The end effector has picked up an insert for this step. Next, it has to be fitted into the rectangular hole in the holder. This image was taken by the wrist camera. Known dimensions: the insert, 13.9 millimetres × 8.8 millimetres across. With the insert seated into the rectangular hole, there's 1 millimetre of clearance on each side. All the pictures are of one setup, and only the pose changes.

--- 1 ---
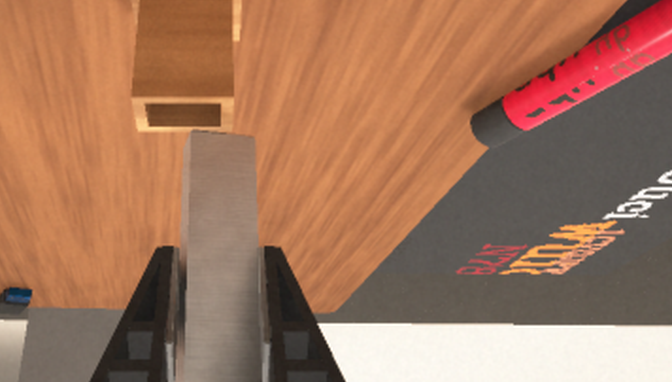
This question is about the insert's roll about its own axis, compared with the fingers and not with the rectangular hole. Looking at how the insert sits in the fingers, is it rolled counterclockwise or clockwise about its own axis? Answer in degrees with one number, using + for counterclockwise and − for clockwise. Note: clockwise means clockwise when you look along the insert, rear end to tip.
-13.1
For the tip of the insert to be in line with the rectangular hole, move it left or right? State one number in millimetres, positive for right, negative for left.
-7.6
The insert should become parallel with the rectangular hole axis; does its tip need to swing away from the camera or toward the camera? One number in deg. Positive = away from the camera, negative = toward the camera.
0.0
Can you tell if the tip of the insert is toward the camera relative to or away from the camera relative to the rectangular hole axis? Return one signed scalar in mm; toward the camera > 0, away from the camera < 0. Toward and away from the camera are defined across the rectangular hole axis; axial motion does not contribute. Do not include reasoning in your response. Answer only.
-5.9
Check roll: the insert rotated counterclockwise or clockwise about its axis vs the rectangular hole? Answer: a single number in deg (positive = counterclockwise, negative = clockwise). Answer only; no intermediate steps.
-12.6
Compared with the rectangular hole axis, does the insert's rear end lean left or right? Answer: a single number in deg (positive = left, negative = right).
0.0
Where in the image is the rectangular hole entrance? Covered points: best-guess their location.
(183, 115)
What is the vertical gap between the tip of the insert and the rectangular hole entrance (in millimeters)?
2.7

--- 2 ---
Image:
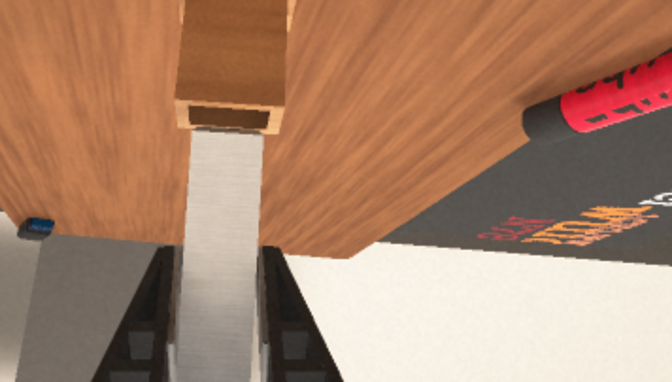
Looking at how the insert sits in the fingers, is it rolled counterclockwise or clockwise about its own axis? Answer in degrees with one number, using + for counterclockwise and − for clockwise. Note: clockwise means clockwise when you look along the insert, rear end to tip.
+1.6
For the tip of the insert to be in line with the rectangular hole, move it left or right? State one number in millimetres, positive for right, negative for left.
-0.1
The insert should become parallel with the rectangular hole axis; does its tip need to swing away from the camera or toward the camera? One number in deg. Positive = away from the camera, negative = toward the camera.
+20.6
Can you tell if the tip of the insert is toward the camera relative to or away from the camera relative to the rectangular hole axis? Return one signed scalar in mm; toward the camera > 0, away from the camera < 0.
-2.2
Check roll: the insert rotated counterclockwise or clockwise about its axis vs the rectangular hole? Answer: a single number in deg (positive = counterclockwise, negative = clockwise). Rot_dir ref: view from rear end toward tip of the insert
+1.0
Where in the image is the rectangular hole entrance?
(228, 117)
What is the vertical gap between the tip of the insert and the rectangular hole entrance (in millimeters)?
1.4

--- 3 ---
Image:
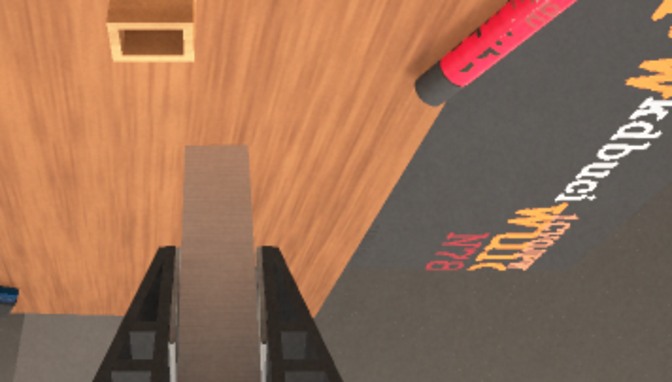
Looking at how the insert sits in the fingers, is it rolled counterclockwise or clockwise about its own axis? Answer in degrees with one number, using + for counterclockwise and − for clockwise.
+0.1
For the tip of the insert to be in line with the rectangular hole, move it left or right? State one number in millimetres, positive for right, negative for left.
-16.2
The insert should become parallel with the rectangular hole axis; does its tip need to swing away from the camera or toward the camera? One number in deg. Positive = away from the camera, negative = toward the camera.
-9.8
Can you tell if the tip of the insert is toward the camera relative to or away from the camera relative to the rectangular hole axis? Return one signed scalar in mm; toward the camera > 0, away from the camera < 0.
-1.4
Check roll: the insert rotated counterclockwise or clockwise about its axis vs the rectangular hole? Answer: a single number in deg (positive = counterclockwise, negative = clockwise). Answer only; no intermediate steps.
+0.8
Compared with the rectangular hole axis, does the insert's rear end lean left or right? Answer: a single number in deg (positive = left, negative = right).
0.0
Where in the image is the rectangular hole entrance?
(151, 42)
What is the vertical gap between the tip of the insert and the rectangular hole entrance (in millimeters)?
30.0

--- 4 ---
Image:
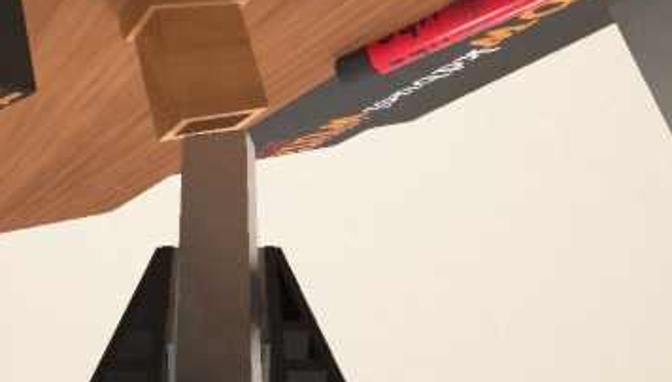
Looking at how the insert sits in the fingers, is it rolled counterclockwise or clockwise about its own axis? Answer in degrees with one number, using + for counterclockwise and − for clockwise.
+13.9
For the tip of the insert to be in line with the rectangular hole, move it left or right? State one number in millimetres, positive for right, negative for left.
-0.5
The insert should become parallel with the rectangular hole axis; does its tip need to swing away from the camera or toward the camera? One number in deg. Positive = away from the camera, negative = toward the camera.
-14.9
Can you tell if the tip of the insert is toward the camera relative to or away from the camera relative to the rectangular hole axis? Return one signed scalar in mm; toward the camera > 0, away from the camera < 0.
+1.7
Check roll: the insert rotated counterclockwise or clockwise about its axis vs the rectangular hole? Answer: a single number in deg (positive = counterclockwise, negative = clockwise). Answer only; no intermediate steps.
+36.9
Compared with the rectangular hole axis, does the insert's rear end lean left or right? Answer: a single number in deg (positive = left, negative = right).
+13.6
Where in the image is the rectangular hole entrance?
(213, 124)
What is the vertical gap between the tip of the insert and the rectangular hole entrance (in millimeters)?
3.9

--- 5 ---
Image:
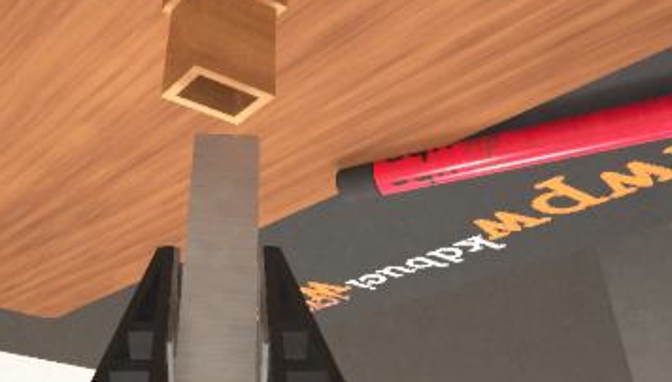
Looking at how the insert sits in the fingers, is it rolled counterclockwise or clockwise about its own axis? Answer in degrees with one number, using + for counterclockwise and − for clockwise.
-0.1
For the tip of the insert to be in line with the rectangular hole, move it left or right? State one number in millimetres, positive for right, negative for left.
-2.8
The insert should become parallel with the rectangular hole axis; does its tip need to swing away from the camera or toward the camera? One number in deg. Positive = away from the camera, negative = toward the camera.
-0.1
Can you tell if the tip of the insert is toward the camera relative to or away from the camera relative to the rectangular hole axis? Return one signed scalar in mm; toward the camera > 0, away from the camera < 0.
-1.6
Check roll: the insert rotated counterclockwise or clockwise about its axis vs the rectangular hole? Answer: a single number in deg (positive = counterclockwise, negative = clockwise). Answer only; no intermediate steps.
+31.9
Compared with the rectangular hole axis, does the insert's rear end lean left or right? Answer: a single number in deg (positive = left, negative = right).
-0.3
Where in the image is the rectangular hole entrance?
(217, 96)
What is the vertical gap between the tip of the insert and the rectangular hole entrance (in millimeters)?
10.5

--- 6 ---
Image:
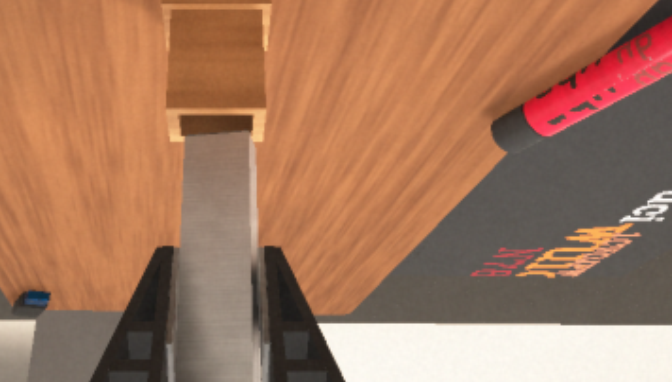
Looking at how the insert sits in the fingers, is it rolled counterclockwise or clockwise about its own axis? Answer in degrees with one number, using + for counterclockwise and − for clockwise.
+11.5
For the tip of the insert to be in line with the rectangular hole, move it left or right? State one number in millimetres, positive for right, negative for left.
-1.0
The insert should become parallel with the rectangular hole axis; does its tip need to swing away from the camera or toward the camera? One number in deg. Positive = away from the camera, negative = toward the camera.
+0.2
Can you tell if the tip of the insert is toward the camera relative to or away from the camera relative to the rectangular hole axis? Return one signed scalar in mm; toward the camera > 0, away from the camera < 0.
-1.9
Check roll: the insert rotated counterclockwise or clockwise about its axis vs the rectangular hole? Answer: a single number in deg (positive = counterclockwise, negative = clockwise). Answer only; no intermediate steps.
+11.5
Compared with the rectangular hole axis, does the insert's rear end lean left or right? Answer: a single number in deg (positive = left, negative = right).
+0.4
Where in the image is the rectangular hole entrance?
(216, 125)
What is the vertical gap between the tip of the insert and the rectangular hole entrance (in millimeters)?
2.3

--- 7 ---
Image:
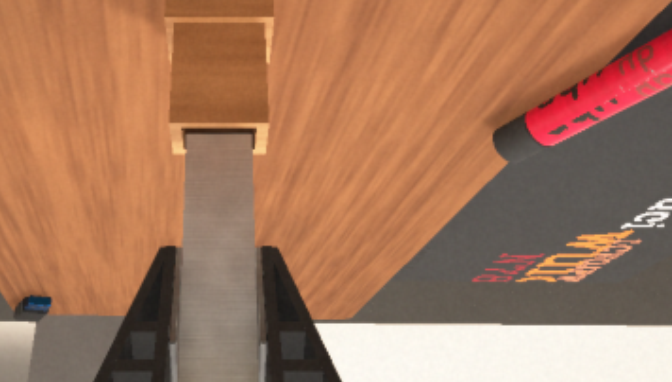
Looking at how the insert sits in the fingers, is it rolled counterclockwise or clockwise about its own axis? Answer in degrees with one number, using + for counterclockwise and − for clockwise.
0.0
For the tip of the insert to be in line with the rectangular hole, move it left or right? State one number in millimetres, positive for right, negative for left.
0.0
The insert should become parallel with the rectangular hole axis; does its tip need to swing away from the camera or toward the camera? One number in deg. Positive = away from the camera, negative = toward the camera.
0.0
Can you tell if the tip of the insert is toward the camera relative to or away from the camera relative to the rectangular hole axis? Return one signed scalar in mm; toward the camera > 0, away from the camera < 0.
0.0
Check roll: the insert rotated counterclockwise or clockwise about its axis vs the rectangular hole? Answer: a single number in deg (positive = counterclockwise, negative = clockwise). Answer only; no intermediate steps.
0.0
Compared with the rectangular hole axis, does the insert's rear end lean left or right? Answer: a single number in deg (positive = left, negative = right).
0.0
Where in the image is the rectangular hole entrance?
(219, 139)
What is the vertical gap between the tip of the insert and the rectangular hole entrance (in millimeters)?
0.2

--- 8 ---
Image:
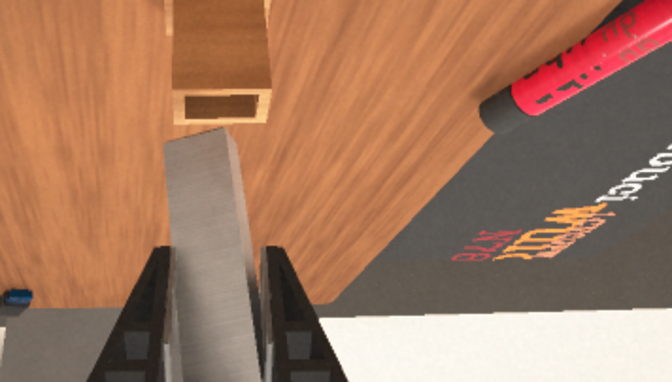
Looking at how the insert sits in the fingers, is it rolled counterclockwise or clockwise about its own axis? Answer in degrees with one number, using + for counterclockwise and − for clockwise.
+16.8
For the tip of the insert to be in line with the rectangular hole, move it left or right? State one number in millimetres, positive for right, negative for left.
+4.8
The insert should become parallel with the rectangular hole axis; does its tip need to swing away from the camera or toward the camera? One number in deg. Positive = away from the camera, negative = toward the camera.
+0.2
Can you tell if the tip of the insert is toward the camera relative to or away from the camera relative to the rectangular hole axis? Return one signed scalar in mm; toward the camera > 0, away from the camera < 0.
-3.6
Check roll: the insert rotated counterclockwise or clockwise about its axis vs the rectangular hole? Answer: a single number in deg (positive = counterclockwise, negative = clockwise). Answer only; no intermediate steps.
+18.6
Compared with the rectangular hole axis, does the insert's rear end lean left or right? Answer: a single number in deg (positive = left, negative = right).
-5.1
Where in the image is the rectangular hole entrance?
(221, 107)
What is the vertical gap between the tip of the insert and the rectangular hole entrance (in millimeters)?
6.0
